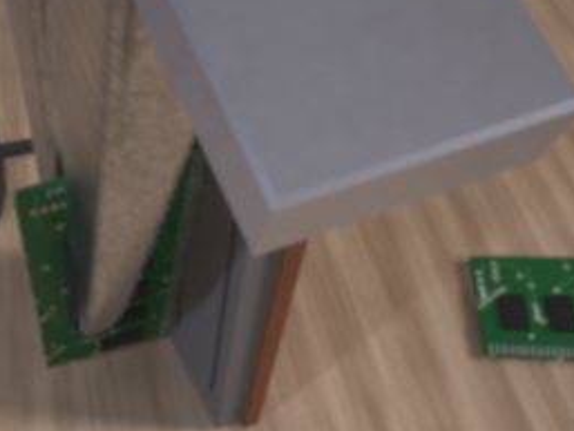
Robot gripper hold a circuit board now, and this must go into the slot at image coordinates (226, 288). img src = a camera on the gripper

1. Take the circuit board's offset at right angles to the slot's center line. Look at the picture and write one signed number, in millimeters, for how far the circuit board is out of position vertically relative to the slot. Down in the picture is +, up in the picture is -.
-10.4 mm

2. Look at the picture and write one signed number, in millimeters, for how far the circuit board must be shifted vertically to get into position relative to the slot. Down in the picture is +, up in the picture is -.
+10.4 mm

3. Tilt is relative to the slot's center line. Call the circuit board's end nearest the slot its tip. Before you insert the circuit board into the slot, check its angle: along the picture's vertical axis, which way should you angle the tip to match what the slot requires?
Up

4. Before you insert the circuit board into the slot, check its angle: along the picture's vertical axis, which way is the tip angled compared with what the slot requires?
Down

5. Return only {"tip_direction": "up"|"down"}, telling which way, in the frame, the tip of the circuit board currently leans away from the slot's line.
{"tip_direction": "down"}

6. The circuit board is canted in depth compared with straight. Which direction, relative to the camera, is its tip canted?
Toward the camera

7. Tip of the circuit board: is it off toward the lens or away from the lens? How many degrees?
Toward the lens, 2.9°

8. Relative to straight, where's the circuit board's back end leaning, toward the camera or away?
It's leaning away from the camera.

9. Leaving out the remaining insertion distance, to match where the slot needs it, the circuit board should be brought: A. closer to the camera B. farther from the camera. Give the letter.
A

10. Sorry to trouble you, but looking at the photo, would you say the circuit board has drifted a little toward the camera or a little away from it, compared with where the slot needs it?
away

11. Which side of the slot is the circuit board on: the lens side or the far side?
the far side
